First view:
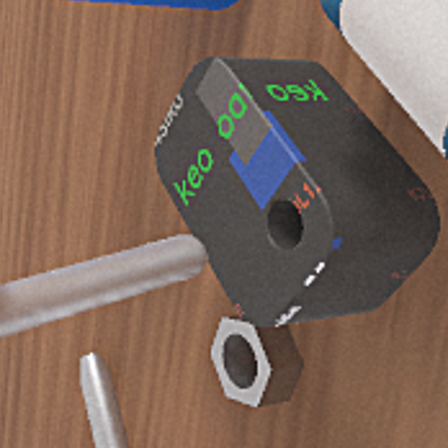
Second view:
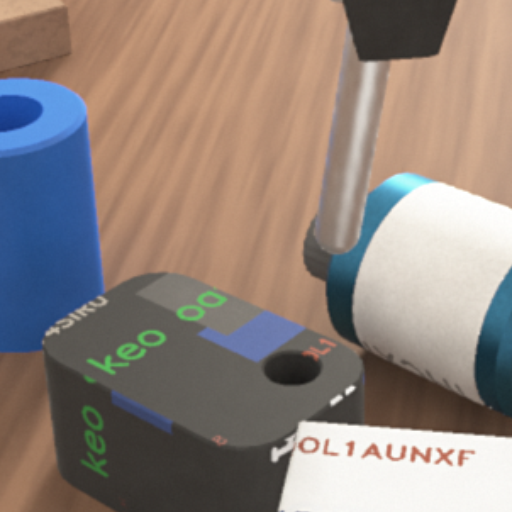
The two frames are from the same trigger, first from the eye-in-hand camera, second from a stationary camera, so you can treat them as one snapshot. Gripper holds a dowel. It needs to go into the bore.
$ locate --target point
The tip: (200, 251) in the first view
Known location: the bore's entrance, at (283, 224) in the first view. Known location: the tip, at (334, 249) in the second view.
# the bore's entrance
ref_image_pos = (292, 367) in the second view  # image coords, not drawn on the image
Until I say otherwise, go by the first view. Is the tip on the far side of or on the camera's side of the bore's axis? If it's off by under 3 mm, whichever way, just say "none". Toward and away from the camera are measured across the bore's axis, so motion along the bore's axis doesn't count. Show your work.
The first view: tip at (200, 251), bore at (283, 224)
The second view: tip at (334, 249), bore at (292, 367)
Let g be the gap along the axis, d the offset away from the first view's camera, and s the offset downward in the first view
s ≈ 3.7 mm
In the first view it looks 14.1 mm out along the axis: 0.74 g + 0.67 d - 0.01 s = 14.1
In the second view it looks 7.3 mm across the axis (right is positive): -0.97 d + 0.23 s = 7.3
Solving: g = 25.1 mm, d = -6.6 mm
=> camera's side

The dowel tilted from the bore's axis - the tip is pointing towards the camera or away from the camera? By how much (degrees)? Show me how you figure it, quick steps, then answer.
If it were straight, the dowel would be seen about 54° from end-on
It's seen about 48° from end-on
Its back end leans 54 - 48 = 6° towards the camera, so its tip points away from the camera
=> 6° away

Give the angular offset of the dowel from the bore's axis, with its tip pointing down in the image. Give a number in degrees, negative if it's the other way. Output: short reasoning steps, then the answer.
Tip at (200, 251)
30 mm back along its center line: (56, 294)
If it were straight, that would be at (42, 265)
The difference has a component of 29.3 px down in the image
At about 6.63 px/mm, that's 29.3 / 6.63 = 4.4 mm
Its back end leans asin(4.4 / 30) = 8° that way, so its tip points up in the image
=> -8
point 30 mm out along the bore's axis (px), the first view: (151, 234)
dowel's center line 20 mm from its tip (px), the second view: (351, 147)
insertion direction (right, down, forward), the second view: [0.09, 0.84, 0.54]
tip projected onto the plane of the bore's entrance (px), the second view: (335, 374)
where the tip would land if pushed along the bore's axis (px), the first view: (310, 242)

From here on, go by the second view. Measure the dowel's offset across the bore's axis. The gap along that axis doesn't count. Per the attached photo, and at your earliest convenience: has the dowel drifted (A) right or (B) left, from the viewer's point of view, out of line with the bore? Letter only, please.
A

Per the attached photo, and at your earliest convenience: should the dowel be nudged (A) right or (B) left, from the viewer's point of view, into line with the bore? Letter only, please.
B
